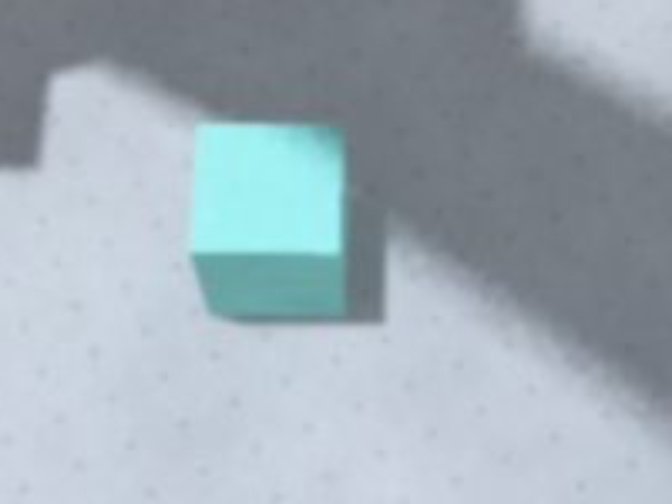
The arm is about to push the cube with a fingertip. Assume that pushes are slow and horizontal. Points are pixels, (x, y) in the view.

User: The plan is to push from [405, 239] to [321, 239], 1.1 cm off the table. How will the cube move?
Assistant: It slides along with almost no turn.
